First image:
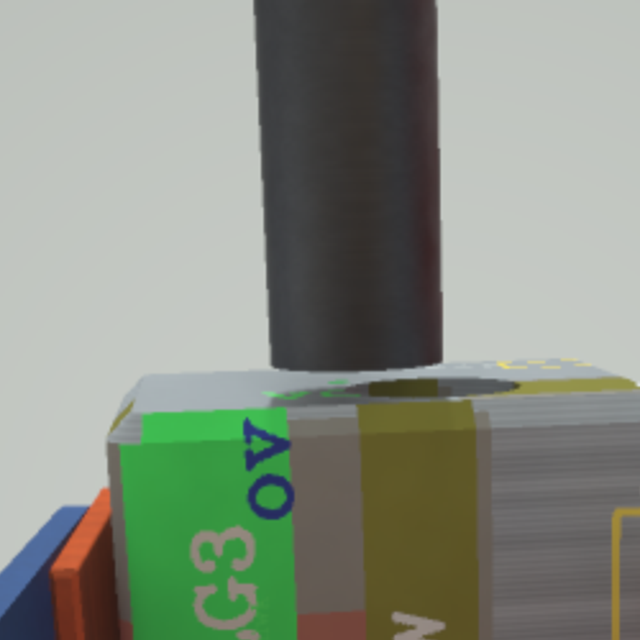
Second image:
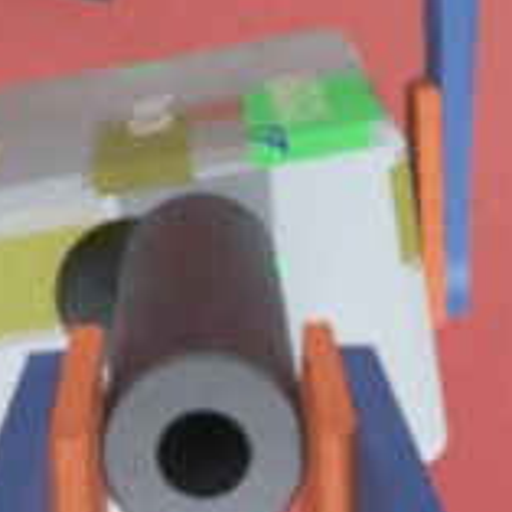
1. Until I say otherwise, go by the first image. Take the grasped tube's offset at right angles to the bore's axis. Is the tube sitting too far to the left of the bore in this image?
Yes
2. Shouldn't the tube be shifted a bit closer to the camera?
No
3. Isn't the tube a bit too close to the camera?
Yes
